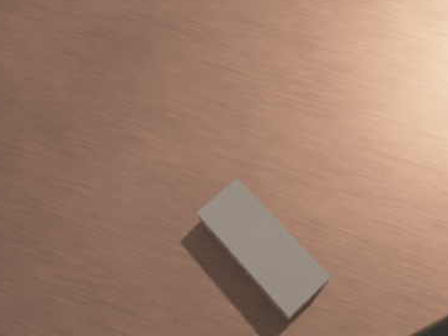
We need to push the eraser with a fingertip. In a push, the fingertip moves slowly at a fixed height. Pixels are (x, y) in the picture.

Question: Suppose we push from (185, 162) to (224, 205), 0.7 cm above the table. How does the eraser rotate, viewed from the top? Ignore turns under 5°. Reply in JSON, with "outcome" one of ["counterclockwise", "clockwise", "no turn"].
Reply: {"outcome": "no turn"}
